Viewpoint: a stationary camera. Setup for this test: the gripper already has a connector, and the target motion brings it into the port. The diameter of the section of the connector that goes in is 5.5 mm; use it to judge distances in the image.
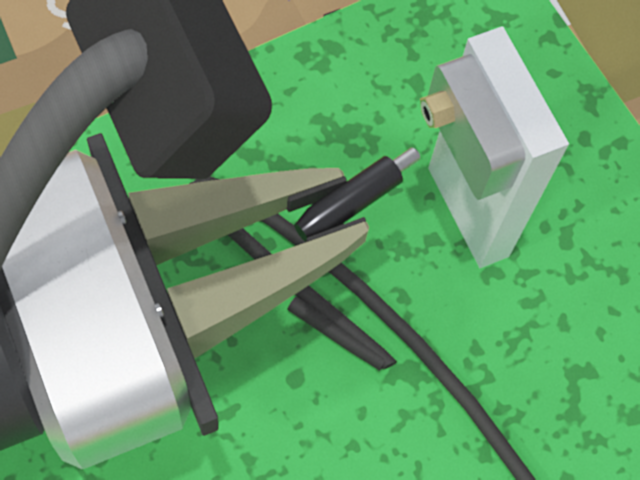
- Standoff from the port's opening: 8.8 mm

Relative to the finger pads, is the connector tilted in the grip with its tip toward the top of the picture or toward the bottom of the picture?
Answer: Up
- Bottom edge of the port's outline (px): [429, 121]
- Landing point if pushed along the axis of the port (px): [439, 144]

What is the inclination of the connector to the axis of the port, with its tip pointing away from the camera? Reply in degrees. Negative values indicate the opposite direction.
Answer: 7

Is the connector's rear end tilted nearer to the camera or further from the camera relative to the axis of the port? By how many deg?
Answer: Nearer, 7°

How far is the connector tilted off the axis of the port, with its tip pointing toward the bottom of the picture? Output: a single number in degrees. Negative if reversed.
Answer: -13

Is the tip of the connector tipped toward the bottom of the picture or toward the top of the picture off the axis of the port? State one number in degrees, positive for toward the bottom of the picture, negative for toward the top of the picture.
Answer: -13
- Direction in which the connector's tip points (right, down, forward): [0.79, -0.55, 0.29]

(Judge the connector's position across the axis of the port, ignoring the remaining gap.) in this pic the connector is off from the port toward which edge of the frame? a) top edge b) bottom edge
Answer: b
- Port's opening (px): [426, 113]
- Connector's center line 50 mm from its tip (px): [304, 230]
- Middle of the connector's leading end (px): [416, 153]
